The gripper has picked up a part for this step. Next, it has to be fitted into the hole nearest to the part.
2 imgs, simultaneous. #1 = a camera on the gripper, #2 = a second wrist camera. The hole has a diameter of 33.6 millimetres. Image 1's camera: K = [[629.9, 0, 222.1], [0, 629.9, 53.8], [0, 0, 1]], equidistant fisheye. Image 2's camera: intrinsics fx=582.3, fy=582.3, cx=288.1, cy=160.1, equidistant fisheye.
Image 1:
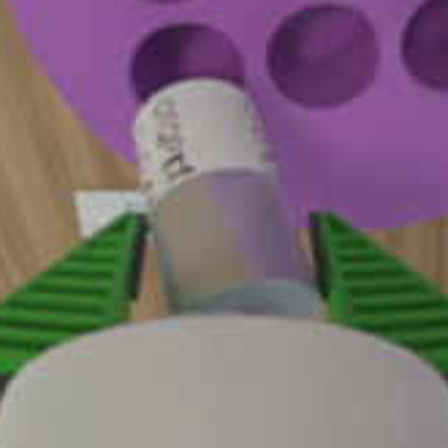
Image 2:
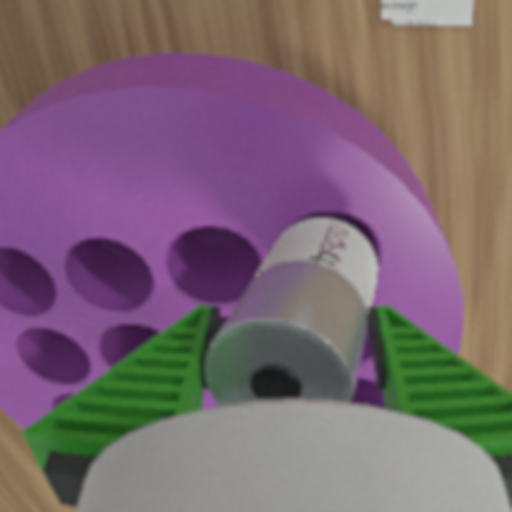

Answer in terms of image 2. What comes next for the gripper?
Tilt the part's rear end 11° right and 13° farther from the camera, pivoting on its tip. Move the part 2.0 mm right and 6.7 mm farther from the camera. Then guide it straight in.
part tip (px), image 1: (195, 126)
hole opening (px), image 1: (188, 77)
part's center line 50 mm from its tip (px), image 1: (235, 281)
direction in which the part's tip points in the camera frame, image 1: [-0.20, -0.60, 0.77]
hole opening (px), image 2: (328, 256)
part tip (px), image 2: (323, 268)
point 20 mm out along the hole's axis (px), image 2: (332, 293)
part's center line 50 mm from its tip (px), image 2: (287, 357)
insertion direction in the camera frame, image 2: [0.01, -0.44, 0.90]
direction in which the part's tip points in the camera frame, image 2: [0.22, -0.25, 0.94]
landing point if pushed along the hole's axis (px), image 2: (321, 240)
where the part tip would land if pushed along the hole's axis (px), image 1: (197, 97)

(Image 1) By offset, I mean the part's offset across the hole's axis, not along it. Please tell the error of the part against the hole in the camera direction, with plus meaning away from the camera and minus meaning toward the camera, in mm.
+6.1 mm

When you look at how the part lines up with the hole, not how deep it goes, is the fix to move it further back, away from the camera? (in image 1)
No

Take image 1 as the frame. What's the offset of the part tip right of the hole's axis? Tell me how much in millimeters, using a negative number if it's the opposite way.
3.3

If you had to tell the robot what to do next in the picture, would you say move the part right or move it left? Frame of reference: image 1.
I'd say move it left.
